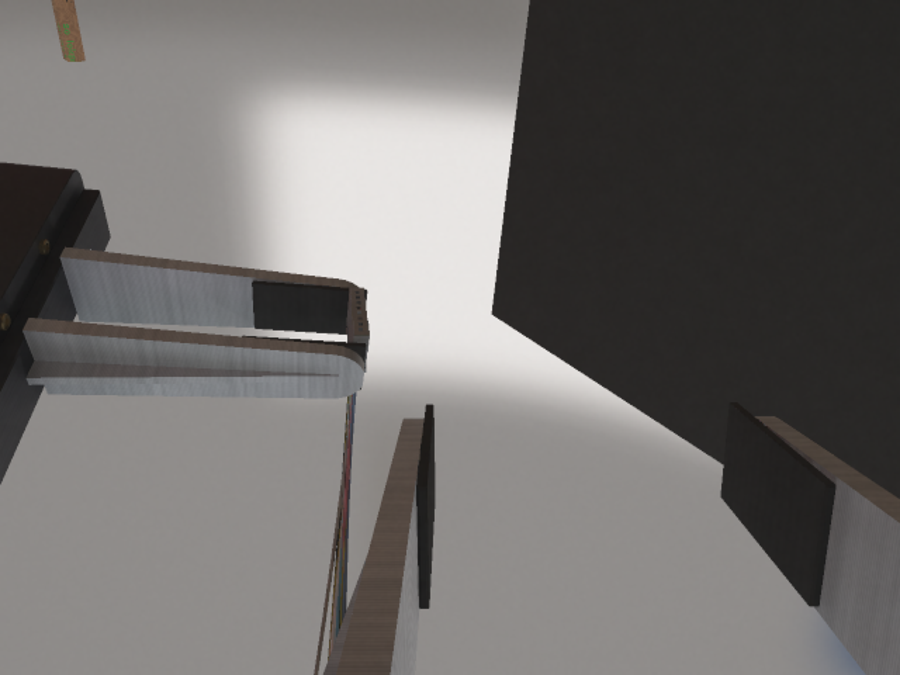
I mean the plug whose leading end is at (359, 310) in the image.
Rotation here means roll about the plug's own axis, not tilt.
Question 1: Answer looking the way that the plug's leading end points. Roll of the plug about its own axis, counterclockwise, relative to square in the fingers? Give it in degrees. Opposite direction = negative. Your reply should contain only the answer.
-5

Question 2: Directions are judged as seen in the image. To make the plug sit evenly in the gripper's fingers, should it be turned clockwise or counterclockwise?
clockwise
